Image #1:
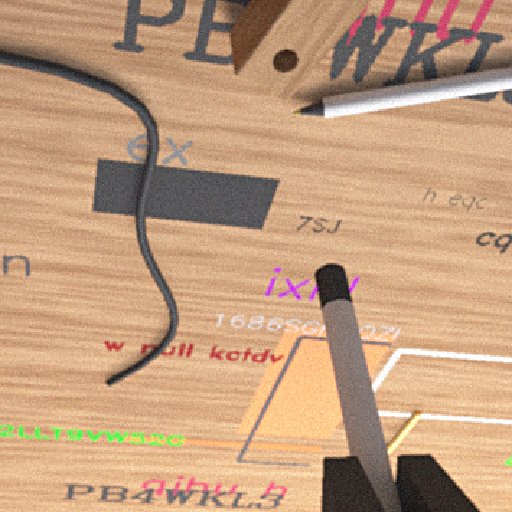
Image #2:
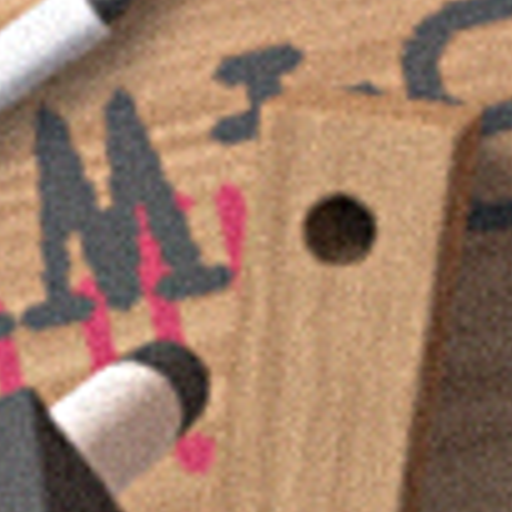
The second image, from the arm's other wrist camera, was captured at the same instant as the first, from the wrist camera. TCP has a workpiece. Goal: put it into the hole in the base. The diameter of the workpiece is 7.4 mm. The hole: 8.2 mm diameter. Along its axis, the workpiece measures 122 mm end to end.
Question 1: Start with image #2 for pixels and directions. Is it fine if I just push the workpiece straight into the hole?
Yes. It's lined up and straight, so guide it straight in.
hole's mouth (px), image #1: [285, 61]
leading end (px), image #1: [329, 270]
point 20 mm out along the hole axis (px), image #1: [293, 98]
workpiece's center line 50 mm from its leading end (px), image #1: [369, 459]
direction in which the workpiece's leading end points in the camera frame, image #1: [-0.03, -0.78, 0.63]
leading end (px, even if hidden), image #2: [166, 384]
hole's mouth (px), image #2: [340, 231]
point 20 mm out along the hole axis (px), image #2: [311, 257]
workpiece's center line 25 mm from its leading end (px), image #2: [85, 452]
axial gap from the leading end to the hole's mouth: 89.5 mm
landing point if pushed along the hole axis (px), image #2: [340, 232]
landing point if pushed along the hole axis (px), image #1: [285, 60]
